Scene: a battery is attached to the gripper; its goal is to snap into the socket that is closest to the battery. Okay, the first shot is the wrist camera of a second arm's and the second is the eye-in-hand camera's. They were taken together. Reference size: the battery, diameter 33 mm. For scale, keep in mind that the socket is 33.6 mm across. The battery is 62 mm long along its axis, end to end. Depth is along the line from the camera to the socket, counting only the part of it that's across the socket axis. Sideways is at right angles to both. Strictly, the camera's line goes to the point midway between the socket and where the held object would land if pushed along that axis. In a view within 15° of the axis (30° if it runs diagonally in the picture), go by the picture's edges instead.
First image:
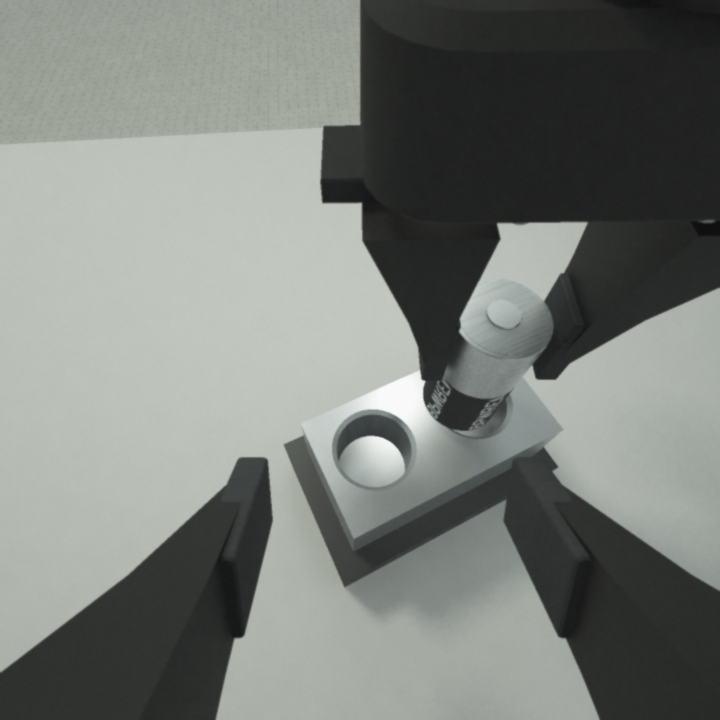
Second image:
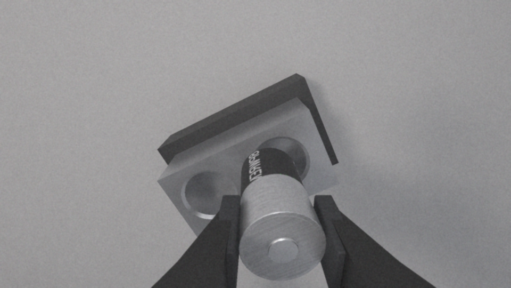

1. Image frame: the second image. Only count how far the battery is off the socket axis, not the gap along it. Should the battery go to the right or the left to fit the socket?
It should go to the right.
